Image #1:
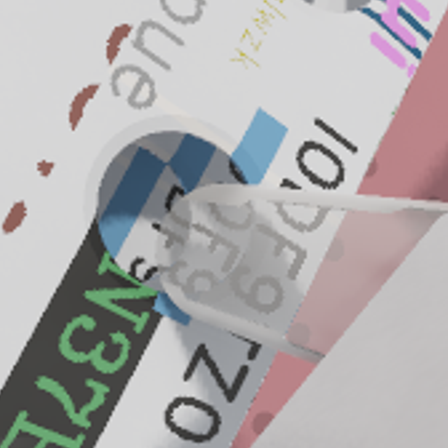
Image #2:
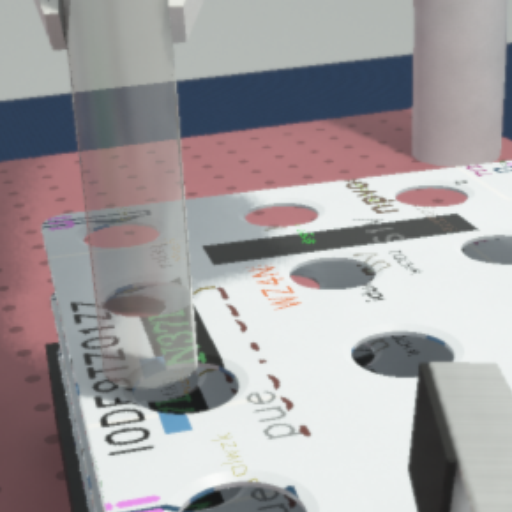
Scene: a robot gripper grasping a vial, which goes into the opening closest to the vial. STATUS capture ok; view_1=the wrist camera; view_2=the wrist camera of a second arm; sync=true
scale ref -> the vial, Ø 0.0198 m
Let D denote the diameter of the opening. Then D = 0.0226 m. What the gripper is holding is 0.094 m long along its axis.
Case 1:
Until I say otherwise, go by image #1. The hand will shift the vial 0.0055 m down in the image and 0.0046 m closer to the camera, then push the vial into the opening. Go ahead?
Not yet. That move goes the wrong way. Swing the vial's rear end 4° up in the image and 2° farther from the camera, pivoting on its leading end. Move the vial 0.0055 m up in the image and 0.0046 m closer to the camera. Then guide it straight in.
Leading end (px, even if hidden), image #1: (224, 254)
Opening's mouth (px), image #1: (183, 213)
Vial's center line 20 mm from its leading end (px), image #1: (286, 269)
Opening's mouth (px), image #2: (185, 382)
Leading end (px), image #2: (151, 371)
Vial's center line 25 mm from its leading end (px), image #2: (140, 257)
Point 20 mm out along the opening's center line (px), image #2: (179, 295)
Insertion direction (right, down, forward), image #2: [0.04, 0.91, 0.42]
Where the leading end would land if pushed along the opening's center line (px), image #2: (152, 382)
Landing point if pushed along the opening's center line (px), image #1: (216, 254)
